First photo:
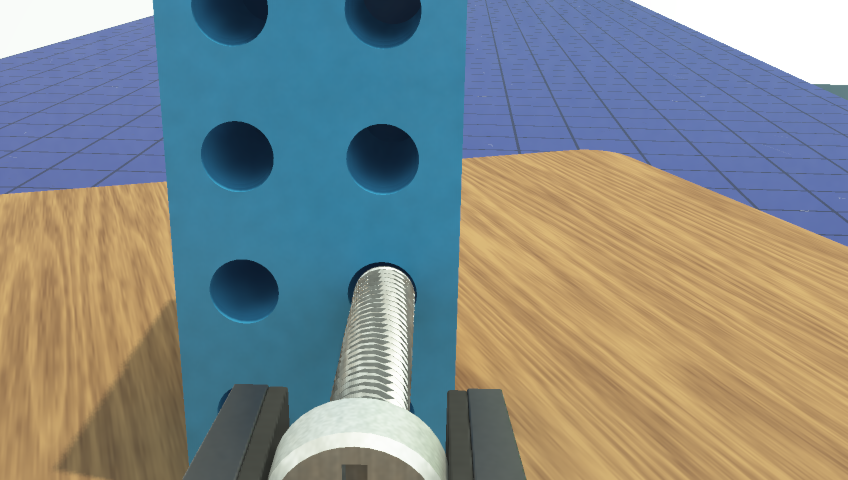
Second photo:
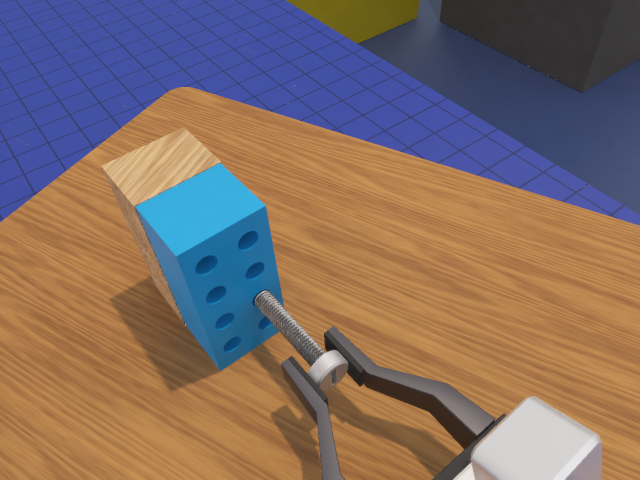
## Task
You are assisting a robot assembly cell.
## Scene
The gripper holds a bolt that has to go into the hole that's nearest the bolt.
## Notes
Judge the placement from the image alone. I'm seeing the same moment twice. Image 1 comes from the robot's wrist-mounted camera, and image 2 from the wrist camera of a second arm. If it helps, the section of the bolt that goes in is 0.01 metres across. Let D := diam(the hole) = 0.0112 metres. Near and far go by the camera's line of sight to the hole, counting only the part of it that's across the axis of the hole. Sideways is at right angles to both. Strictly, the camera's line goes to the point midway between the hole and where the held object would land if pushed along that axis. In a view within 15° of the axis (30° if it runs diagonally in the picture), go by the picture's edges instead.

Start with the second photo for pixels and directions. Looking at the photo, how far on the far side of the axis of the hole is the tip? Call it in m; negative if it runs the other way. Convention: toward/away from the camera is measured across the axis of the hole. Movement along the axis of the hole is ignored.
-0.0001
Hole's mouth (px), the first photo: (382, 294)
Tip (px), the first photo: (384, 293)
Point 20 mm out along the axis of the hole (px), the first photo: (374, 349)
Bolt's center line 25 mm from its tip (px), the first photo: (375, 364)
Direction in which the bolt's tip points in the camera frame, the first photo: [0.01, -0.33, 0.94]
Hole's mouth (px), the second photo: (261, 297)
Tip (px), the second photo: (262, 297)
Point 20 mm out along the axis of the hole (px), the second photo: (283, 322)
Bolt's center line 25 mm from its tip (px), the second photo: (290, 328)
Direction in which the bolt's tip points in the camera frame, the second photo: [-0.62, -0.56, 0.55]
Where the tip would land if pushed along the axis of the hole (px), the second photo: (261, 297)
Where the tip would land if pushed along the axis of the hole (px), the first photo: (384, 293)
